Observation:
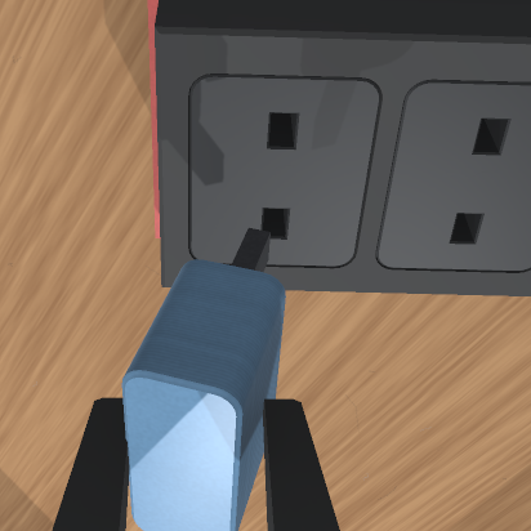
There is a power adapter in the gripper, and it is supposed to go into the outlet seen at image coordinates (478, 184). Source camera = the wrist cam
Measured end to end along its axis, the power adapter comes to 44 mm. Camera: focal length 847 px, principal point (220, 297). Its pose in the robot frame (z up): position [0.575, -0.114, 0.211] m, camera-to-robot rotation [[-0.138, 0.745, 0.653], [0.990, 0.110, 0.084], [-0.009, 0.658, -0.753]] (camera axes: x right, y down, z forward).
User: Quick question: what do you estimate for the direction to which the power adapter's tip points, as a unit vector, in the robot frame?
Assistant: [-0.03, 0.28, -0.96]
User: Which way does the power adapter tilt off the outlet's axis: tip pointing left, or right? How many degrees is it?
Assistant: right, 15 degrees
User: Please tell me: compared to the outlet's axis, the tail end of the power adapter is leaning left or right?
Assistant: left
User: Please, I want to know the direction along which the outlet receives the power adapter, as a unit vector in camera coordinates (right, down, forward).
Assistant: [0.01, -0.66, 0.75]
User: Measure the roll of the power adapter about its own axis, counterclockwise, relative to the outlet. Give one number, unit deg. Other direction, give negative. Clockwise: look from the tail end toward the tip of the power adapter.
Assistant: 0
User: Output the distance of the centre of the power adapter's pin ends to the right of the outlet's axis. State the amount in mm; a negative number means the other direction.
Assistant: -45.4
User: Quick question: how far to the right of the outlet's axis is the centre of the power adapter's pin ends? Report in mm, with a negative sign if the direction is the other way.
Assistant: -45.4
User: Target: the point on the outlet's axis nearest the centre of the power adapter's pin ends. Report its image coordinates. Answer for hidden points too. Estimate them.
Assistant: (507, 259)
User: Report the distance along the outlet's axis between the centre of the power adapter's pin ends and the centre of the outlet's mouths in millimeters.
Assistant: 24.2 mm
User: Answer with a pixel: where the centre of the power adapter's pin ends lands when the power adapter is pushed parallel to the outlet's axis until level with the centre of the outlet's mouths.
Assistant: (253, 213)
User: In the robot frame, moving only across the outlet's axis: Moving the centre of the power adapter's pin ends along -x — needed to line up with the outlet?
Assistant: yes
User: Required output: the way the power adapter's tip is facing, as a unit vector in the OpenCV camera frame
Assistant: [0.29, -0.63, 0.72]
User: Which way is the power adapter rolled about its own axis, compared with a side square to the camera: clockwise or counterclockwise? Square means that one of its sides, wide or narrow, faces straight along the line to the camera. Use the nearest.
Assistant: counterclockwise
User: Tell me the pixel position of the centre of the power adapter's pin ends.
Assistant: (256, 289)
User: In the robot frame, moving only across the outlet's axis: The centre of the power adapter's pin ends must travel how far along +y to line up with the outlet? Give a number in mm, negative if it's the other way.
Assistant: 43.7
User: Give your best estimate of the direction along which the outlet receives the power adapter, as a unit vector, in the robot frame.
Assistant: [0.00, 0.00, -1.00]
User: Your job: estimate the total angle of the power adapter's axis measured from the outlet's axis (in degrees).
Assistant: 16 degrees
